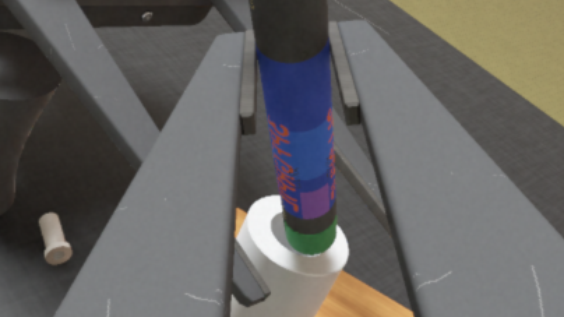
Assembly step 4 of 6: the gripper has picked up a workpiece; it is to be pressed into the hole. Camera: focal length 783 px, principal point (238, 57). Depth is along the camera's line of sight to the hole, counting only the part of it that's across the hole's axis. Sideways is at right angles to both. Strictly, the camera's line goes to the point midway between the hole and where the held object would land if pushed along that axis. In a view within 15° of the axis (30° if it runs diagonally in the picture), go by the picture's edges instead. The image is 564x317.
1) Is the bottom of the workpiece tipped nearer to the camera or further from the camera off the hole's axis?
Further
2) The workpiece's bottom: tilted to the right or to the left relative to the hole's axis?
Right
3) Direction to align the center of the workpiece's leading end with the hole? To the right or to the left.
Left
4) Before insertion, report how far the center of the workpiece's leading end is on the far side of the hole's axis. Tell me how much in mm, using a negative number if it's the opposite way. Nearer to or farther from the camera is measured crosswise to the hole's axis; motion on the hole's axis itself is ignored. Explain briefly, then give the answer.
Bottom at (311, 232), hole at (298, 233)
Gap along the axis ≈ 5.1 mm
Pushed straight in, it lands at (304, 245)
Its miss has a component of 7.4 px nearer to the camera
Scale that way ≈ 2.19 px/mm
Offset = 7.4 / 2.19 = 3.4 mm
Answer: -3.4
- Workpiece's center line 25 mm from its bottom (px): (307, 189)
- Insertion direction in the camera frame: [-0.33, 0.81, 0.48]
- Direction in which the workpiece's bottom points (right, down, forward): [0.12, 0.62, 0.78]
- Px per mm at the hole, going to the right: 3.5
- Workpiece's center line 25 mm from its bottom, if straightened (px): (346, 166)
